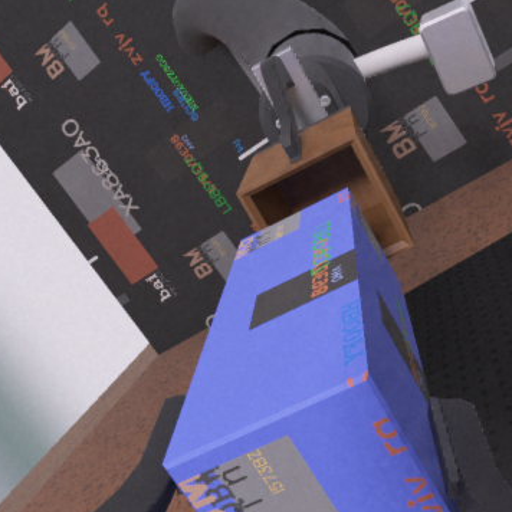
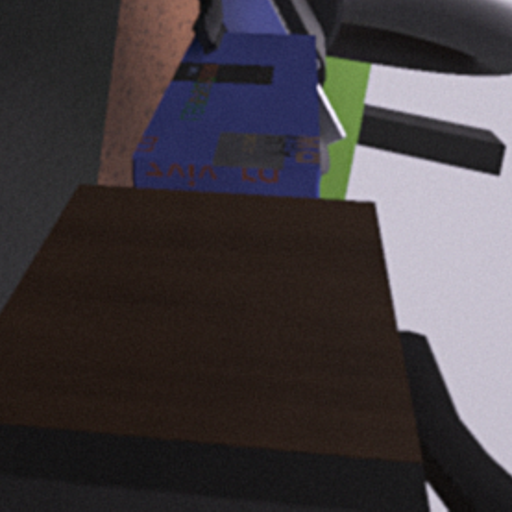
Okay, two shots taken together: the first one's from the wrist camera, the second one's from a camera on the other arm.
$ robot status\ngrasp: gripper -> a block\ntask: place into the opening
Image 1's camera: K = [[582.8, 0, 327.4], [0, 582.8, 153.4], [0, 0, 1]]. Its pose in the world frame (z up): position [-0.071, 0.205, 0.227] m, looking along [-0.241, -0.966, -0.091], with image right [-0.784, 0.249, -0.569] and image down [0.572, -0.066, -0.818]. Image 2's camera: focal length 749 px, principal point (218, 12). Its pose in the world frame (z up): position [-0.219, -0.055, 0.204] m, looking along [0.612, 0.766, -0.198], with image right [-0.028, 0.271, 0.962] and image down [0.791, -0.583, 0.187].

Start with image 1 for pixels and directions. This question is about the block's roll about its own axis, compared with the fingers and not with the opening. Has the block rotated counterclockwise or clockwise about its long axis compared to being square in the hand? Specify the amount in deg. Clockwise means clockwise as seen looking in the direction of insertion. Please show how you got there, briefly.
Across its leading end, its midline runs from (272, 286) to (373, 238)
Square in the fingers, that would run from (265, 261) to (379, 263)
So it's rolled about 29° counterclockwise
Final answer: counterclockwise, 29°
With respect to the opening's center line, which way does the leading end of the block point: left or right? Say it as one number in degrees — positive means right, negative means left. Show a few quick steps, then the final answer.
Leading end at (322, 262)
50 mm back along its center line: (320, 361)
If it were straight, that would be at (320, 362)
The difference has a component of 0.0 px right
At about 4.48 px/mm, that's 0.0 / 4.48 = 0.0 mm
Its tail end leans asin(0.0 / 50) = 0° that way
Final answer: 0
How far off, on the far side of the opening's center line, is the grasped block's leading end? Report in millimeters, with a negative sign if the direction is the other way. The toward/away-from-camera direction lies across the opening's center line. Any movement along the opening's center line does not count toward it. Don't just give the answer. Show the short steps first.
Image 1: leading end at (322, 262), opening at (326, 220)
Image 2: leading end at (224, 247), opening at (223, 320)
Let g be the gap along the axis, d the offset away from image 1's camera, and s the offset to the right in image 1
s ≈ -1.3 mm
In image 1 it looks 12.7 mm out along the axis: 0.37 g + 0.93 d + 0.01 s = 12.7
In image 2 it looks 13.0 mm out along the axis: 0.61 g - 0.46 d + 0.64 s = 13.0
Solving: g = 25.4 mm, d = 3.6 mm
Final answer: +3.6
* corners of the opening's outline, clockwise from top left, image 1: (248, 198), (351, 146), (402, 242), (303, 290)
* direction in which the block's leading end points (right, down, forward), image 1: [0.00, -0.26, 0.97]
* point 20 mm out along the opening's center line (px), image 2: (234, 251)
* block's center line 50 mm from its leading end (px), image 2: (244, 140)
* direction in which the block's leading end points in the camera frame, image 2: [-0.11, 0.26, -0.96]
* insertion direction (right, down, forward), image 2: [-0.11, 0.26, -0.96]
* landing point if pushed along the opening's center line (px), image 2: (207, 334)
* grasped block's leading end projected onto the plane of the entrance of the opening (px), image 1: (322, 230)
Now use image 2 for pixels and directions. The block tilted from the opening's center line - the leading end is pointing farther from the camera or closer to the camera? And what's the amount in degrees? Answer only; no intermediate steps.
0°
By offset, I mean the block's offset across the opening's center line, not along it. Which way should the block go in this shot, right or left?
It should go right.
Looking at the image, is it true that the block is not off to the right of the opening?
Yes
